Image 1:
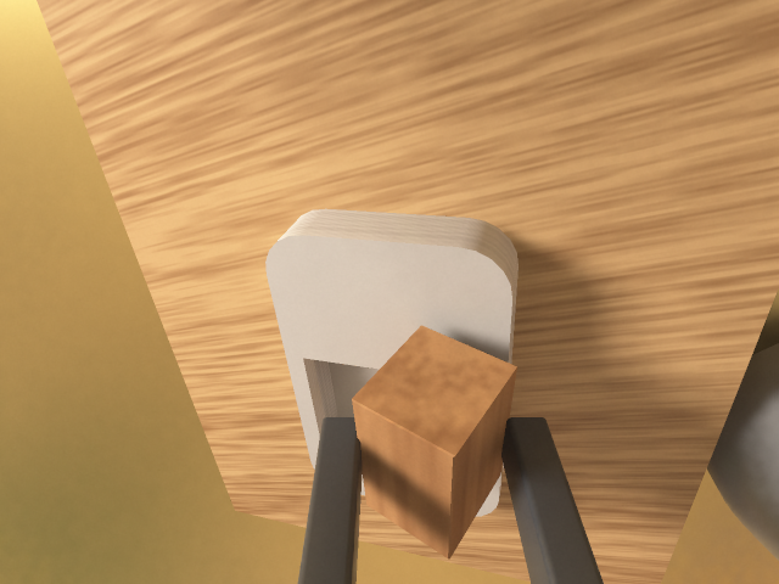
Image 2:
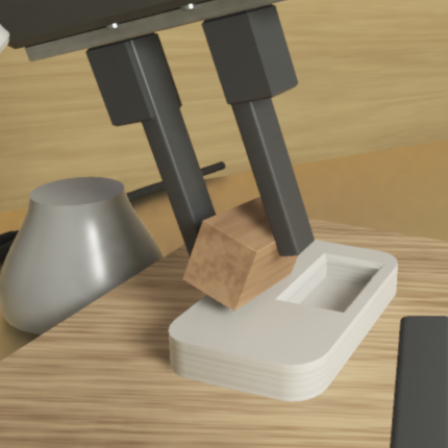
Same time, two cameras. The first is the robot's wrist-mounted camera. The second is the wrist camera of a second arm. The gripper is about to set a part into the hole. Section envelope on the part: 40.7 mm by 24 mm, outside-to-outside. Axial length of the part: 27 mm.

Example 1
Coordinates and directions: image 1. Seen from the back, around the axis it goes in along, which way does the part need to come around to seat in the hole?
Counterclockwise

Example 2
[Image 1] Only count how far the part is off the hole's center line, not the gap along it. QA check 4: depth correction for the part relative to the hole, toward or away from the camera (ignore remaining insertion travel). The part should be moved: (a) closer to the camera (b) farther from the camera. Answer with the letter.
b

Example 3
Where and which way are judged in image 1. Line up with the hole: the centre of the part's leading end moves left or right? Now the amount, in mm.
24 mm left

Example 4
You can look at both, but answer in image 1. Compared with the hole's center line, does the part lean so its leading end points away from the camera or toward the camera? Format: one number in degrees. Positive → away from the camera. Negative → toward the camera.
-9

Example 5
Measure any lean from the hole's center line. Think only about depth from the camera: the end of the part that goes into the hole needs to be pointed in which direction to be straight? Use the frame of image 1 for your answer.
Away from the camera

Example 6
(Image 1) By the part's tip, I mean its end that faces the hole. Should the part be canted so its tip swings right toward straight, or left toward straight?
Left
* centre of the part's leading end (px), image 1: [463, 403]
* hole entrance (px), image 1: [361, 424]
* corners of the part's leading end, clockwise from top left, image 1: [422, 324], [517, 365], [501, 473], [423, 431]
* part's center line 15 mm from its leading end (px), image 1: [431, 446]
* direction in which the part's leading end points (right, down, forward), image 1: [0.58, -0.54, 0.61]
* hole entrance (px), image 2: [333, 280]
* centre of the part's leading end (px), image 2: [239, 277]
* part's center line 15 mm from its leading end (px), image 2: [251, 245]
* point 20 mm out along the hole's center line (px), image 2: [334, 236]
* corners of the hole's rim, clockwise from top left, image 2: [282, 297], [326, 255], [379, 265], [341, 309]
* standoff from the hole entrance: 6 mm
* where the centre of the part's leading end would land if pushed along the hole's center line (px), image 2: [239, 289]
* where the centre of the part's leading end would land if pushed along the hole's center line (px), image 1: [467, 387]

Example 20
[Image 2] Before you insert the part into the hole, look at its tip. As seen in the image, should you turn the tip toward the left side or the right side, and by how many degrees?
The right side, 19 degrees
